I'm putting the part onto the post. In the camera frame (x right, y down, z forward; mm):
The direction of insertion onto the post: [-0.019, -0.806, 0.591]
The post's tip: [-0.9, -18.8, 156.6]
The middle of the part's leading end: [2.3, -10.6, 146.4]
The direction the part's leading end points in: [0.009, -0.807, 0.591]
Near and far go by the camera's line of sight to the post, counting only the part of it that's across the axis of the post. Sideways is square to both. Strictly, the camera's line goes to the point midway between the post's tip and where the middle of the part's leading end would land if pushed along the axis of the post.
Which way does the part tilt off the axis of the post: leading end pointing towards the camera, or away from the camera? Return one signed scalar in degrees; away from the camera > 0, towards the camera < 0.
0
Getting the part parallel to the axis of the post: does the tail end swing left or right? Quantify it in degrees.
2° right
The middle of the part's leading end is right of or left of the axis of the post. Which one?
Right
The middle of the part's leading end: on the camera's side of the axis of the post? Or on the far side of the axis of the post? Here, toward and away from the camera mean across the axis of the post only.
Camera's side
